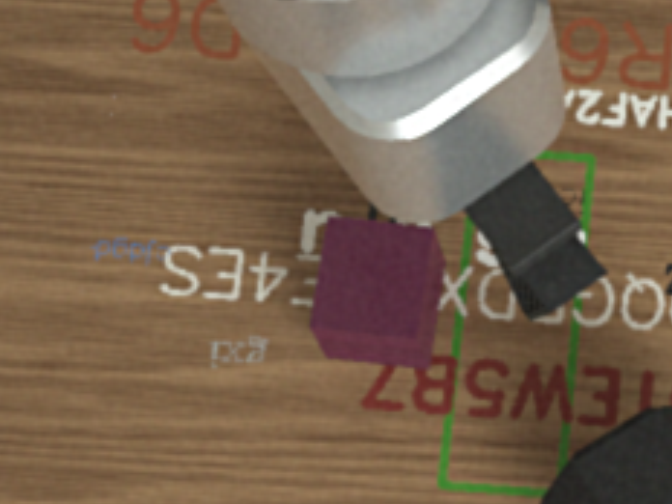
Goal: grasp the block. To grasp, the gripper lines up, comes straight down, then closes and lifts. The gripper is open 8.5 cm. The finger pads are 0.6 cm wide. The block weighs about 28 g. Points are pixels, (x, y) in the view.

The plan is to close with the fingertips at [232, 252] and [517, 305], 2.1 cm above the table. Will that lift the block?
Yes.
